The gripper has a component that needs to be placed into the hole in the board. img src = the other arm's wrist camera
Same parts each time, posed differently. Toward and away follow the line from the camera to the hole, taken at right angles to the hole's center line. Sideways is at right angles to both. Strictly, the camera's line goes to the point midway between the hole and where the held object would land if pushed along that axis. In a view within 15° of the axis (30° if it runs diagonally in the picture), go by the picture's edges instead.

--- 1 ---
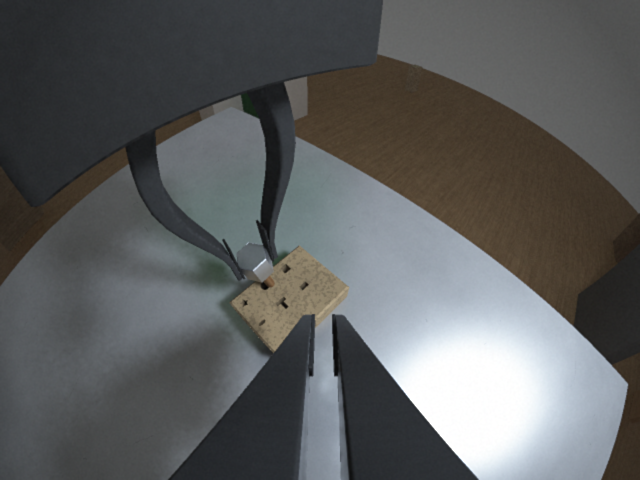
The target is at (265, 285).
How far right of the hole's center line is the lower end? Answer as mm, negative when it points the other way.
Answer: +4
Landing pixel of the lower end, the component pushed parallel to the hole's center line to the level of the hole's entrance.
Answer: (271, 285)

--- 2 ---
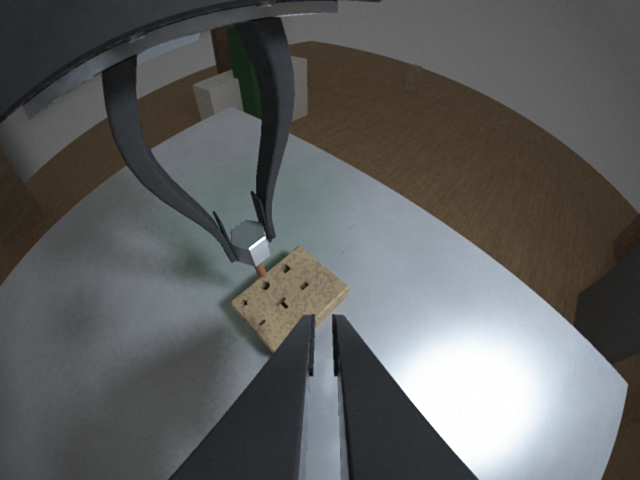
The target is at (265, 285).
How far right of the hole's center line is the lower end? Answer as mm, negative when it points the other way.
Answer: +1
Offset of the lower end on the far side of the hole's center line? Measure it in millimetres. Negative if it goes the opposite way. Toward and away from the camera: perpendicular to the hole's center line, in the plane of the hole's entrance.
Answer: -4
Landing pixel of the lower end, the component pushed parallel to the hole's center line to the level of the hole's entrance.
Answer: (268, 289)

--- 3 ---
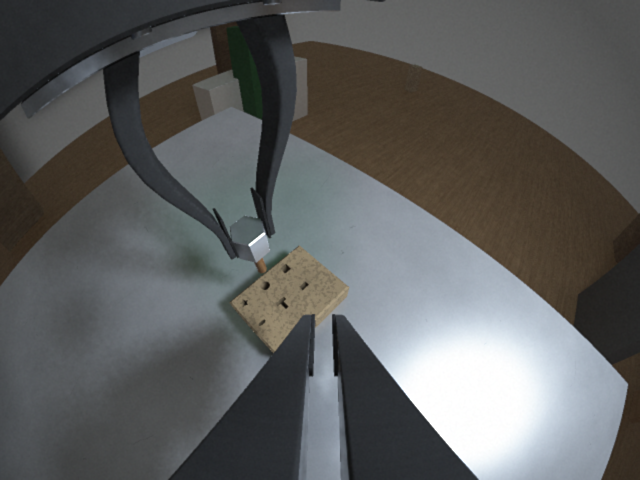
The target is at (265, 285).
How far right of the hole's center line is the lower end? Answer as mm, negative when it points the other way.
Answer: +2
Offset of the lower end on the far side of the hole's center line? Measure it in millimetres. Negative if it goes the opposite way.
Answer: -1
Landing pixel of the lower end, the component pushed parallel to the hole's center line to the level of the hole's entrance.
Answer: (268, 285)

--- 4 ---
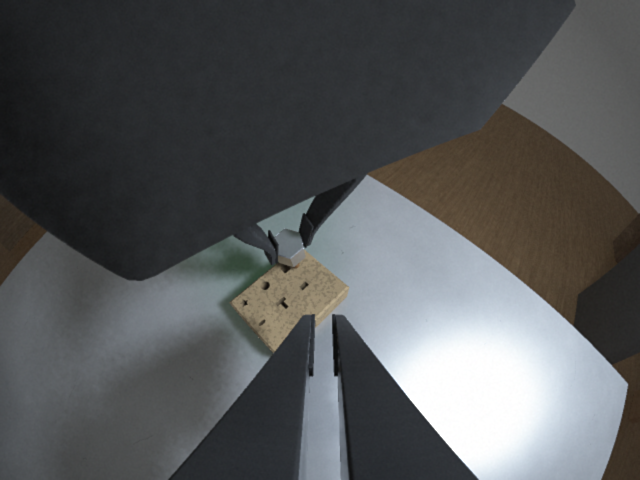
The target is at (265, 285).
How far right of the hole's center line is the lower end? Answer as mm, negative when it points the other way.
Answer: +27
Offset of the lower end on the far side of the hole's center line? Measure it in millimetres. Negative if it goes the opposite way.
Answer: +10
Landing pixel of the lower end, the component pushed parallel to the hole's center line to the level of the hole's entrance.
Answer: (295, 266)

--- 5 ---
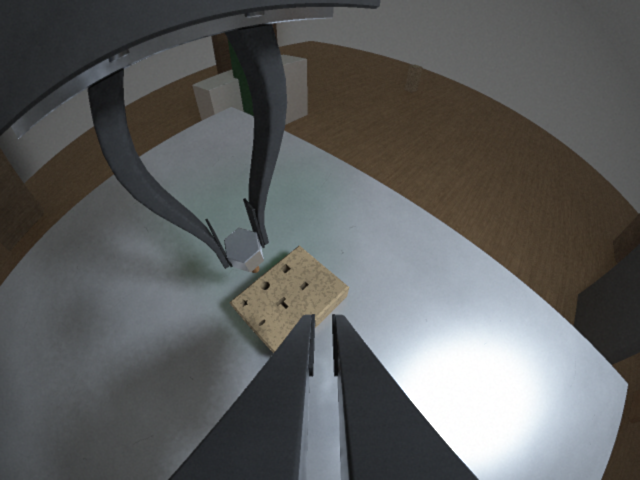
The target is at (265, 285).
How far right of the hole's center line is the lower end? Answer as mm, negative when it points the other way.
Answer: -2
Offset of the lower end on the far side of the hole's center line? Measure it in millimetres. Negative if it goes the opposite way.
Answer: +3
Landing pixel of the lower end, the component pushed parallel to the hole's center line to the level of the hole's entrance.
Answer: (261, 283)

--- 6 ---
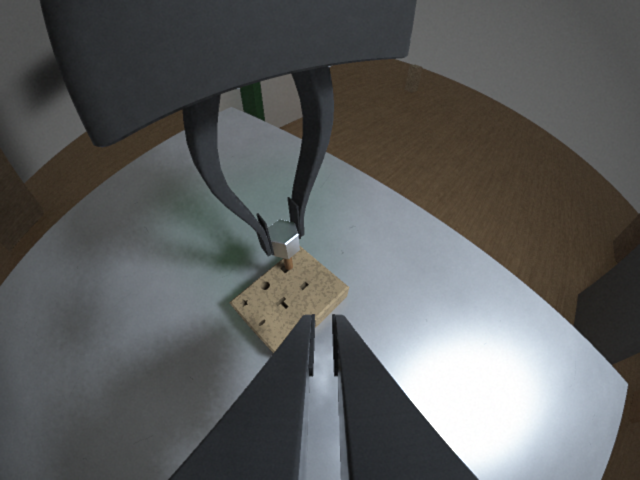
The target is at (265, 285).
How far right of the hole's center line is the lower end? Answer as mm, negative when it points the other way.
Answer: +22
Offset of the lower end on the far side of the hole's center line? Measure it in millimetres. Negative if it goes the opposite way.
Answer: +9
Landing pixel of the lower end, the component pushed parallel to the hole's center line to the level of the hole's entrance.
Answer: (289, 268)

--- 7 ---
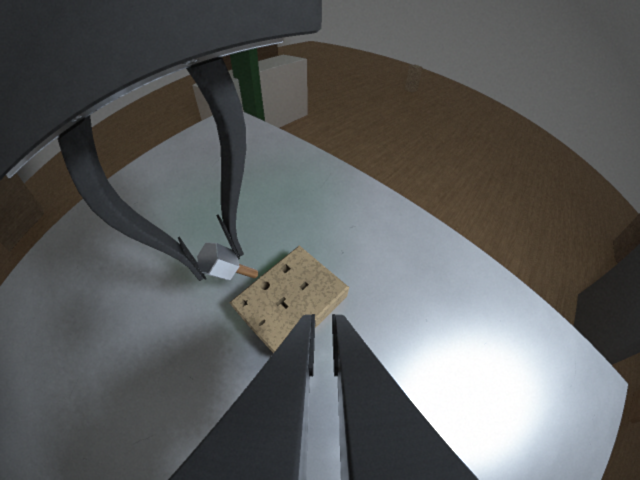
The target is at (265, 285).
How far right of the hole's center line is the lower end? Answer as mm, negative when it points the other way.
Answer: -4
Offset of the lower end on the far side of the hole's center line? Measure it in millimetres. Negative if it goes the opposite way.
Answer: +2
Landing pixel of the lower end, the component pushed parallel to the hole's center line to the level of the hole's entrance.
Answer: (259, 285)

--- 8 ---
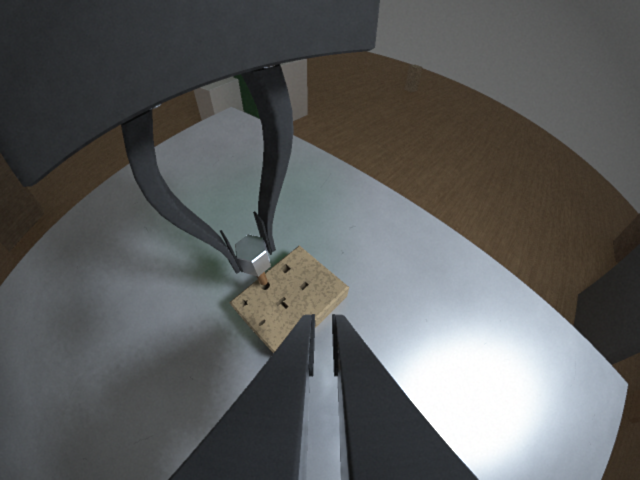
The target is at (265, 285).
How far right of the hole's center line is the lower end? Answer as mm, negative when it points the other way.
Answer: 0
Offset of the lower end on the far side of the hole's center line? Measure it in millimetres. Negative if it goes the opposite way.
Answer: 0
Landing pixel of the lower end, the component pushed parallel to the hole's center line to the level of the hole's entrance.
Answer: (265, 285)
